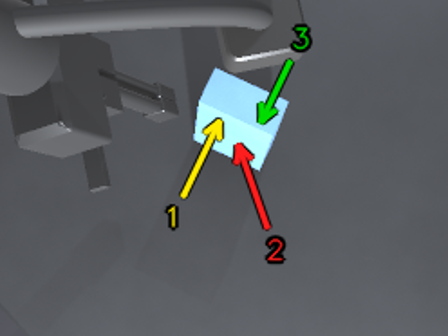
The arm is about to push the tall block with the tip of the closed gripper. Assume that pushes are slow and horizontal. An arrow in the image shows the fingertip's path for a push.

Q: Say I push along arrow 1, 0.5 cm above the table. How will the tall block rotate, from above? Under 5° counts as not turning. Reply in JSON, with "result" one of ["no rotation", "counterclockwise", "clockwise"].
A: {"result": "clockwise"}
